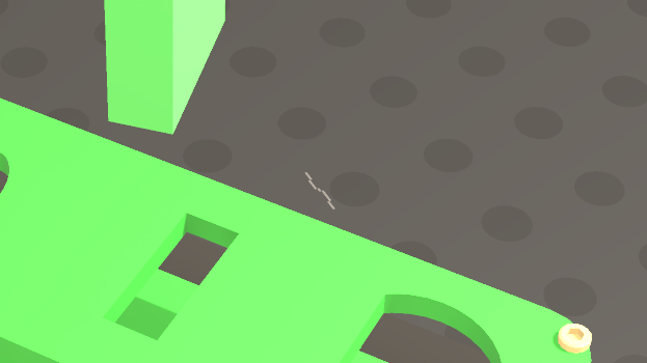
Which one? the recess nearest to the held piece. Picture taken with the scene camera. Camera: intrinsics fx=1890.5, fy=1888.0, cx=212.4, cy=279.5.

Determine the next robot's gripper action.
Twist the held piece 13 deg clockwise, as seen from its top. Then slide it straight in.
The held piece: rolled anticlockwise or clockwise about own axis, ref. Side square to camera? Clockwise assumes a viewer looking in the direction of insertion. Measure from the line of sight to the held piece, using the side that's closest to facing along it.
clockwise
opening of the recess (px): (172, 274)
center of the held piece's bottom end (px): (168, 70)
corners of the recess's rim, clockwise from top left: (186, 212), (239, 233), (157, 340), (102, 317)
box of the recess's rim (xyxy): [102, 212, 239, 340]
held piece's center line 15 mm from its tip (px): (168, 5)
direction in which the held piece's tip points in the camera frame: [-0.01, 0.69, 0.72]
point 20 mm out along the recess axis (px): (170, 205)
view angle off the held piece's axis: 50 deg
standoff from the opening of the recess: 55.1 mm
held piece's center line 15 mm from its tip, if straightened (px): (166, 5)
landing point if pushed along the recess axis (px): (172, 274)
